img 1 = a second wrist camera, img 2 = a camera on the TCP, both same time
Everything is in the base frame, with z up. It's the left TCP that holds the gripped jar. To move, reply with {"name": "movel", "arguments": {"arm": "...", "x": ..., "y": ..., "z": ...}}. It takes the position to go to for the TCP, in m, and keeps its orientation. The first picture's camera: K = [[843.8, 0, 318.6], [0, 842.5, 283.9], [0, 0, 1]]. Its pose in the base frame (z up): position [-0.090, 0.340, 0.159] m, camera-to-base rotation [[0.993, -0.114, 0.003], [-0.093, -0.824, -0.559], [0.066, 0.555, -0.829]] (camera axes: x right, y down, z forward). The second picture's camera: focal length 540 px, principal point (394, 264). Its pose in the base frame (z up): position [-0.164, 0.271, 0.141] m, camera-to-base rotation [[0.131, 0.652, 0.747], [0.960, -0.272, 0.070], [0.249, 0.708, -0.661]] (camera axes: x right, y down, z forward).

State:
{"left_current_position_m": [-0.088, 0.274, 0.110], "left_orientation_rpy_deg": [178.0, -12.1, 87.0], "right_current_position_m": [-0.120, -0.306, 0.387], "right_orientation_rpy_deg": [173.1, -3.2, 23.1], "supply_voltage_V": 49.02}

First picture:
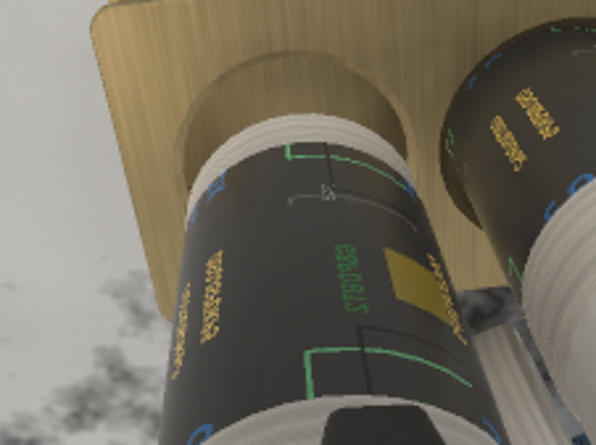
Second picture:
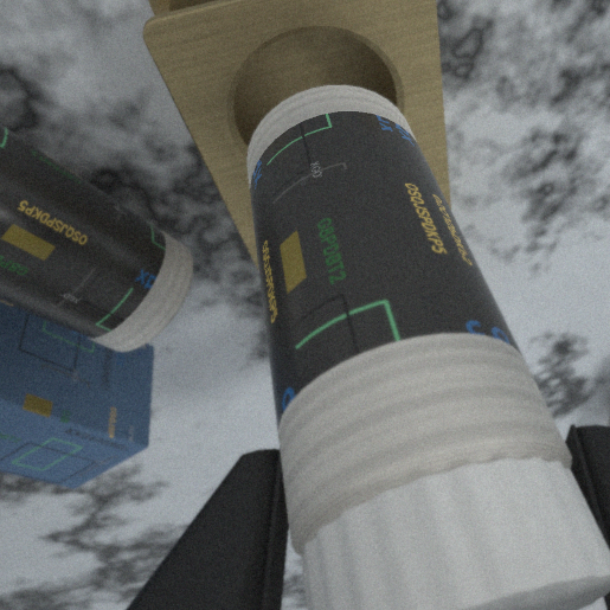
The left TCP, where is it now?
[-0.088, 0.274, 0.110]

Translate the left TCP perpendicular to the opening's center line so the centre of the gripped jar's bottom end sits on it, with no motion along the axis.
{"name": "movel", "arguments": {"arm": "left", "x": -0.088, "y": 0.274, "z": 0.110}}

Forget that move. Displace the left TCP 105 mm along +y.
{"name": "movel", "arguments": {"arm": "left", "x": -0.088, "y": 0.379, "z": 0.110}}
